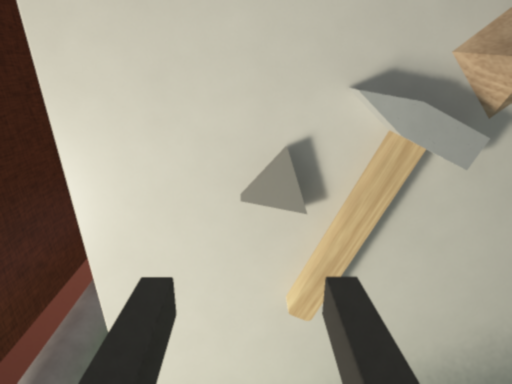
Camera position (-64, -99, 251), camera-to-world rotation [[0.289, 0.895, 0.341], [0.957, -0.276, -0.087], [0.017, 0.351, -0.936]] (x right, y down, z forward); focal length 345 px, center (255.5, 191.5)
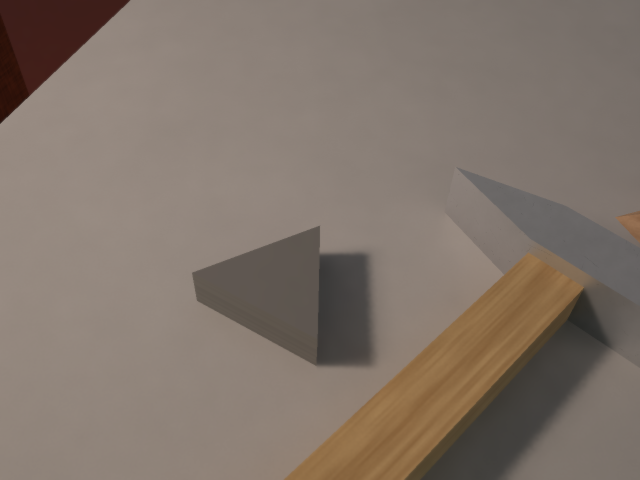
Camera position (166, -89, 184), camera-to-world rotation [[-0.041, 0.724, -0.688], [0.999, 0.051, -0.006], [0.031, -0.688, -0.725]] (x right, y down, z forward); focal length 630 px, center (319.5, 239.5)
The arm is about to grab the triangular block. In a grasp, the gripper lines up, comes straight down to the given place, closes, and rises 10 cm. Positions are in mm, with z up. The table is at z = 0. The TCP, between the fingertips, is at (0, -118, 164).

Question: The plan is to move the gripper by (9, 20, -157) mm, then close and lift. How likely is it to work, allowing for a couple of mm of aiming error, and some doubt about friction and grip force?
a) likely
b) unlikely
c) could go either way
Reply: c

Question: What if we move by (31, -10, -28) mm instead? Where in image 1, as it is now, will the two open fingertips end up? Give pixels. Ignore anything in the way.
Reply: (193, 319) and (302, 319)

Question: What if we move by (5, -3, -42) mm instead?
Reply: (193, 243) and (299, 243)

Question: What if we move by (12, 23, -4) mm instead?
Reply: (257, 299) and (397, 299)

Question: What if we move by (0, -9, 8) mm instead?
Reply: (140, 322) and (299, 321)

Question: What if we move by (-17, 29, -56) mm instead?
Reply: (251, 165) and (355, 165)

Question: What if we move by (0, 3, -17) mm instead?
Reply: (192, 263) and (321, 262)
